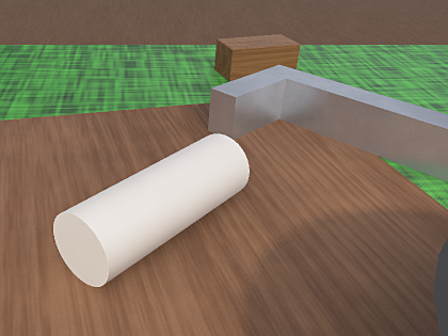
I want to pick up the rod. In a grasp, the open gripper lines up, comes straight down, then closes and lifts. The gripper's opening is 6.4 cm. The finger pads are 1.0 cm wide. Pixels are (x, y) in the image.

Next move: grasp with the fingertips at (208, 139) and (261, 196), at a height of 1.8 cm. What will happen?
It slips out as the fingers close.
